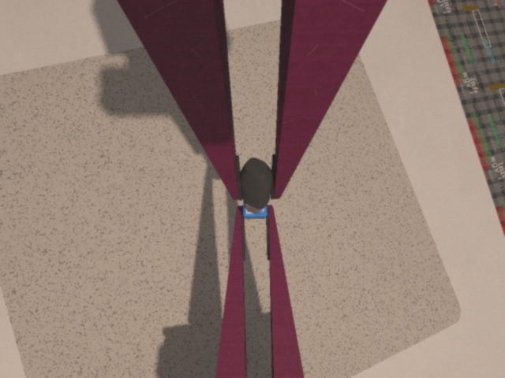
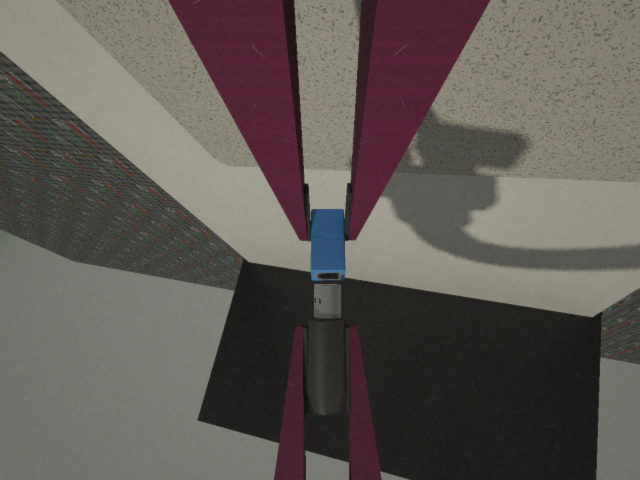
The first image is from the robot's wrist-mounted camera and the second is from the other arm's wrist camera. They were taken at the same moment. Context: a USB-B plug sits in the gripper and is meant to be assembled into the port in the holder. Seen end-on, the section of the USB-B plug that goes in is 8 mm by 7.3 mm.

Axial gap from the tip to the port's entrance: 3.6 mm
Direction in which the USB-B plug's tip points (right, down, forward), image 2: [0.00, -1.00, 0.06]

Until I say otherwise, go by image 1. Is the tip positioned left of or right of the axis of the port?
Right

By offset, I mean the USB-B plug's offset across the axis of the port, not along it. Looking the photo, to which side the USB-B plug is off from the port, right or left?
Right
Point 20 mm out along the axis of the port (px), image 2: [328, 331]
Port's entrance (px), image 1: [254, 203]

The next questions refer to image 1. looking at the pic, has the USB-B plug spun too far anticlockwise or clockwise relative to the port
clockwise

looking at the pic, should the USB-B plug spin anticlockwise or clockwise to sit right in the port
anticlockwise
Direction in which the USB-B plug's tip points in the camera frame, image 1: [0.01, 0.42, 0.91]
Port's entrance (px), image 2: [328, 276]
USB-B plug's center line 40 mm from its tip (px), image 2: [326, 398]
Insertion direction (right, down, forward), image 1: [0.01, 0.14, 0.99]

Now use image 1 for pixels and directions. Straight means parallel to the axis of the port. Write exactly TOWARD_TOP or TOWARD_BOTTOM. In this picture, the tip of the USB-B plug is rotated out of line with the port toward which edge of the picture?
TOWARD_BOTTOM

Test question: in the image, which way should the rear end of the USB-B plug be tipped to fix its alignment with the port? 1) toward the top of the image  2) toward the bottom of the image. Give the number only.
2
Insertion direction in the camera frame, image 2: [0.00, -0.94, 0.34]
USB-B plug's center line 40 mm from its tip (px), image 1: [256, 171]
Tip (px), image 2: [326, 284]
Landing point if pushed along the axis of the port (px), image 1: [256, 207]
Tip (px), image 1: [256, 207]
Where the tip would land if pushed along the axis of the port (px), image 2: [326, 274]

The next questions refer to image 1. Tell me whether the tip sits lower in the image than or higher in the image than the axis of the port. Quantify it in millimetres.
Lower, 2.0 mm

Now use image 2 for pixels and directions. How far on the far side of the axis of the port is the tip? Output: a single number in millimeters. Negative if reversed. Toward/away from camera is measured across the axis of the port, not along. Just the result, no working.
-2.0
